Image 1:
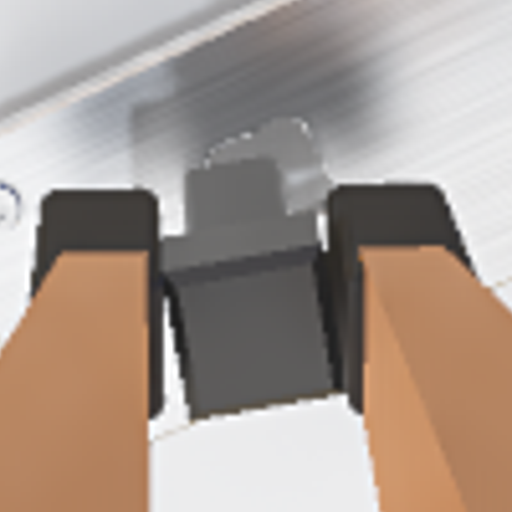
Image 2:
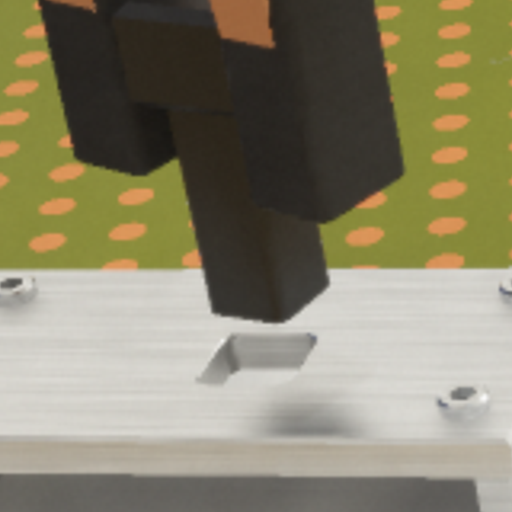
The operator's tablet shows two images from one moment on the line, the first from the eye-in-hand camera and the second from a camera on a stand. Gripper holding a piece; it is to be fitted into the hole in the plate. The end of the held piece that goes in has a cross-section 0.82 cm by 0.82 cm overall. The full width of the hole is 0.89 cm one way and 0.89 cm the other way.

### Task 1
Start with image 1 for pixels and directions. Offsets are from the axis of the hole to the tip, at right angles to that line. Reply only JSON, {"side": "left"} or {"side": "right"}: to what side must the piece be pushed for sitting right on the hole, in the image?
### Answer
{"side": "right"}

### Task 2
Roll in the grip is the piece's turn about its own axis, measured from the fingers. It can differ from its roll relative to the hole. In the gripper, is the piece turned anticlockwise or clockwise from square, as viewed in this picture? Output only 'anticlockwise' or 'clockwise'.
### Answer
anticlockwise

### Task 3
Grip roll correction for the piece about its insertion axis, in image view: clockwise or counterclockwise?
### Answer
clockwise

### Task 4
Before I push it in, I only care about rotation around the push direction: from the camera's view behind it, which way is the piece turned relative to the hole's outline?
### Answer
Clockwise

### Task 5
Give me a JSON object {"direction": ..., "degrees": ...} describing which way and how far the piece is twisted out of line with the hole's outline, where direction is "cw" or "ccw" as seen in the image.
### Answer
{"direction": "cw", "degrees": 15}

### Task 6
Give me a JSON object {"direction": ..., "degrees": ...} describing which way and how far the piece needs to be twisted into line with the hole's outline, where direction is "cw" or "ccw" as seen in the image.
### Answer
{"direction": "ccw", "degrees": 15}
